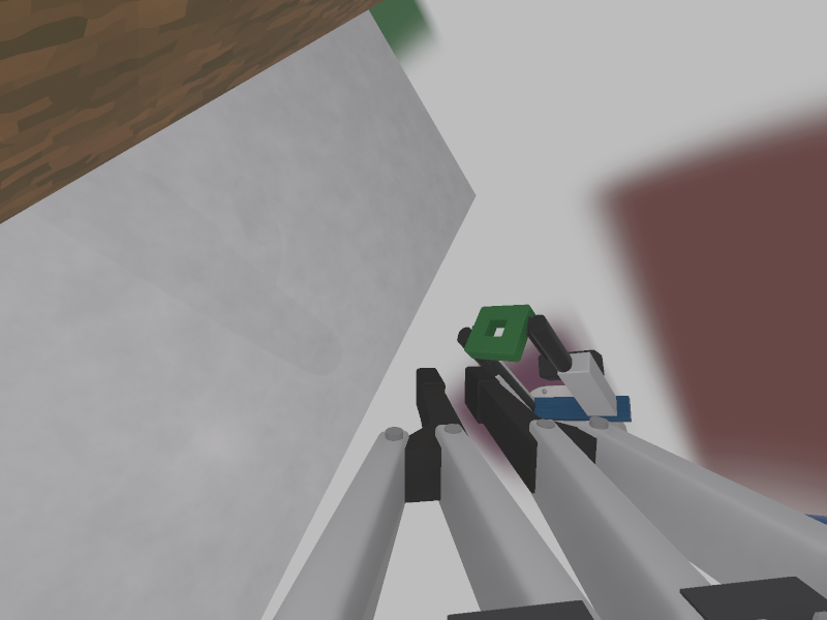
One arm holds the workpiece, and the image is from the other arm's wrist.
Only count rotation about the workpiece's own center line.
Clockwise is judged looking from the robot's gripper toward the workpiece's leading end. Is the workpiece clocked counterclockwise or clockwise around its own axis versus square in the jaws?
Counterclockwise
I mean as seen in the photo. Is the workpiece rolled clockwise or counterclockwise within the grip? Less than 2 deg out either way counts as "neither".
Clockwise
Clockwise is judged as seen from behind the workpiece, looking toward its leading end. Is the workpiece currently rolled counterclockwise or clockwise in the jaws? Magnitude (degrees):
10.6 deg counterclockwise
